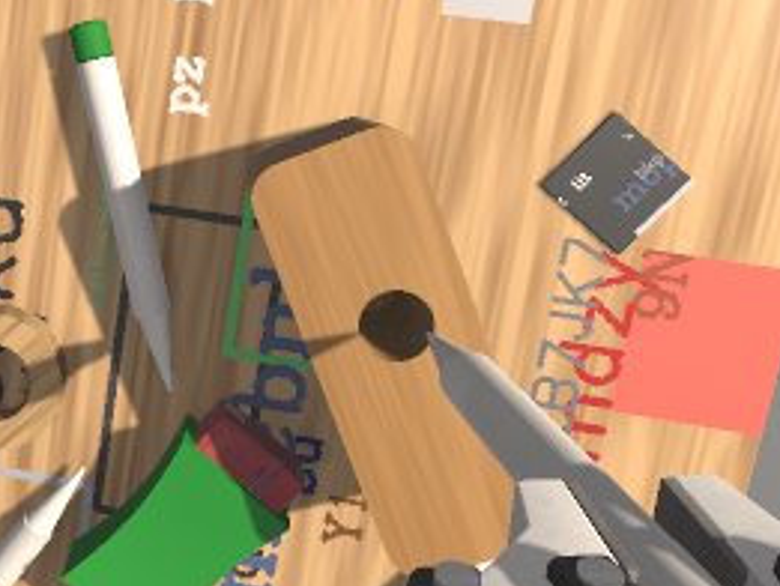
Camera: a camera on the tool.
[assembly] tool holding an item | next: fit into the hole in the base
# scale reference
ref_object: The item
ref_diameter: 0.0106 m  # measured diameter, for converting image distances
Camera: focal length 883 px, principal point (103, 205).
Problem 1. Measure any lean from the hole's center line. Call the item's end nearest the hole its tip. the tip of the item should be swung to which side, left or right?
right
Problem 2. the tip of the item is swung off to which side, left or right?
left
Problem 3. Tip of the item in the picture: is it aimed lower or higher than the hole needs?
higher
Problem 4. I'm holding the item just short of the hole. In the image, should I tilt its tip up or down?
Down
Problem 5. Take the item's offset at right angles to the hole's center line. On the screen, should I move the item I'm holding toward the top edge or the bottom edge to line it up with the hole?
bottom
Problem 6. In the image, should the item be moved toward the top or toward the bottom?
Bottom
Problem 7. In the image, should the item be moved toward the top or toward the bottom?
Bottom
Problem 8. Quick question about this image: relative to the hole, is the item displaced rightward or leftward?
It's displaced rightward.
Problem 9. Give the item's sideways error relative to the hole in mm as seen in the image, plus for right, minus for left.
+4.4 mm
